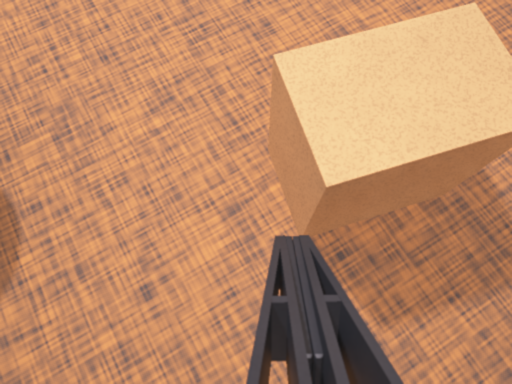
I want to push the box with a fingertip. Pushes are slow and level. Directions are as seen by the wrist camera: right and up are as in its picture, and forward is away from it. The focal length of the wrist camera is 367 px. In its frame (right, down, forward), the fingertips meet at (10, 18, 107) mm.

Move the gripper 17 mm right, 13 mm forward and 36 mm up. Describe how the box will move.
It slides, and turns clockwise by about 25° (seen from above).

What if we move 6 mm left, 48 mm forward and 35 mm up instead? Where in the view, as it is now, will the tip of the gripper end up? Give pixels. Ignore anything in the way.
(267, 149)

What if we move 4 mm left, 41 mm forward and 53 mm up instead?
(271, 103)

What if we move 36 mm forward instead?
(282, 237)

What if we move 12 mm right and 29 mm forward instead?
(314, 239)

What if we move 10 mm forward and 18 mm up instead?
(288, 189)

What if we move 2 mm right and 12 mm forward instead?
(293, 246)

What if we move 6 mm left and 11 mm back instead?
(272, 259)

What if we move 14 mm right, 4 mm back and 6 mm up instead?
(342, 234)
